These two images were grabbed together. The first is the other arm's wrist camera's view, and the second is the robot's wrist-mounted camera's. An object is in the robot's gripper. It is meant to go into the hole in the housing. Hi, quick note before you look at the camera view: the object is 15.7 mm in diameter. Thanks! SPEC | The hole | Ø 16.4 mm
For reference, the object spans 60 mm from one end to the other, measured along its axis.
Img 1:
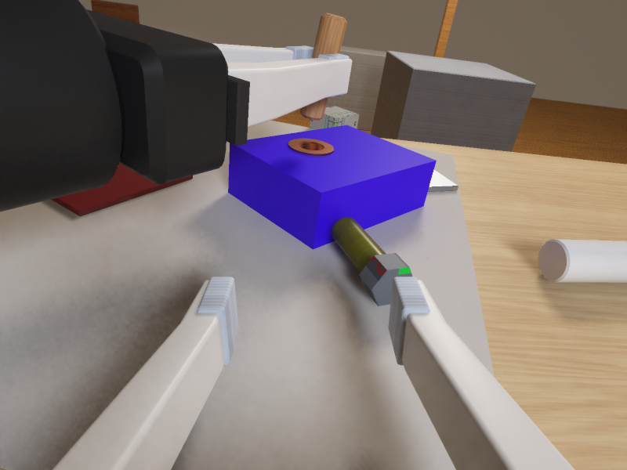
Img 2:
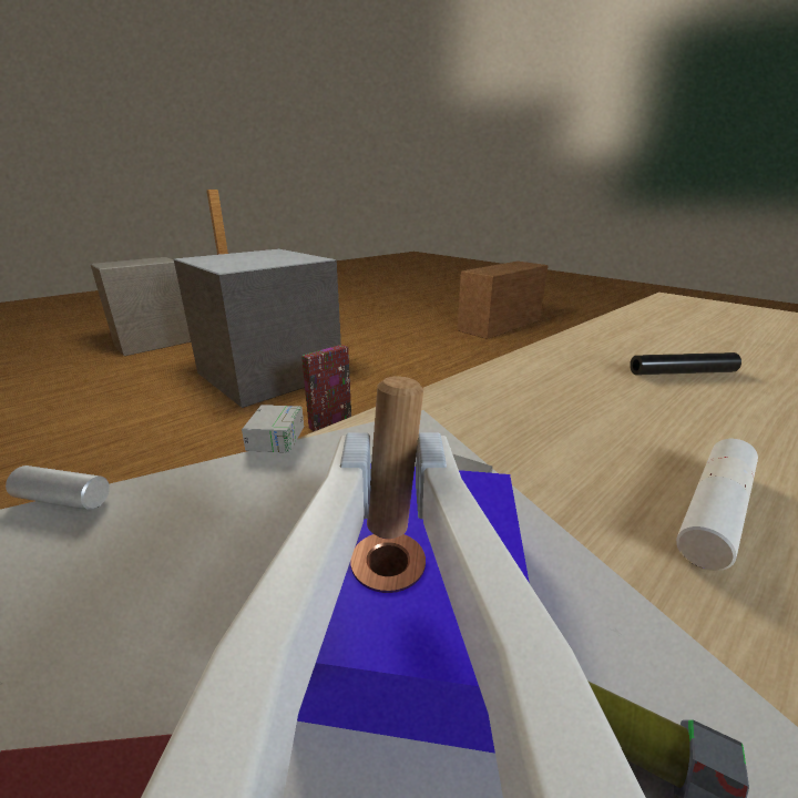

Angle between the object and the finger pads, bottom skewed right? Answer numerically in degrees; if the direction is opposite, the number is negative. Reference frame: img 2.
-5

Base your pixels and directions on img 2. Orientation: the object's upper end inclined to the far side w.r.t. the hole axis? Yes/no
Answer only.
Yes

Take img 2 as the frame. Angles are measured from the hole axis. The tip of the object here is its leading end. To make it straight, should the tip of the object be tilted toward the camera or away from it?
The tip should be tilted 4° away from the camera.

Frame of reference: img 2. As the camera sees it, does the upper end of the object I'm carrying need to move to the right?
No

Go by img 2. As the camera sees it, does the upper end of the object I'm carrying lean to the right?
Yes

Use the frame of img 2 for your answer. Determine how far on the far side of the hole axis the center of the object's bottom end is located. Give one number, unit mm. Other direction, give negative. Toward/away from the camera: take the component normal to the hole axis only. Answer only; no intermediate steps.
-3.7
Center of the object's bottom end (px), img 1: (310, 117)
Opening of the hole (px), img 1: (311, 145)
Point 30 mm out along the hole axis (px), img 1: (316, 100)
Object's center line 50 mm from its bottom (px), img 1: (330, 34)
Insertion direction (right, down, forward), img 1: [-0.13, 0.86, 0.49]
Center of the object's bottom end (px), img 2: (386, 528)
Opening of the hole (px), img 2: (388, 558)
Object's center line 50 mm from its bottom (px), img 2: (398, 410)
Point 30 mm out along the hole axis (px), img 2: (387, 501)
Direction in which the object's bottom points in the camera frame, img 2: [-0.08, 0.93, 0.36]
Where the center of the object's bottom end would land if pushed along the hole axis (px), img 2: (387, 566)
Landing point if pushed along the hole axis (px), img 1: (307, 146)

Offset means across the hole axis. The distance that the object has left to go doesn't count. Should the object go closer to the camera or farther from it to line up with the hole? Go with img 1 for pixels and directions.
Farther
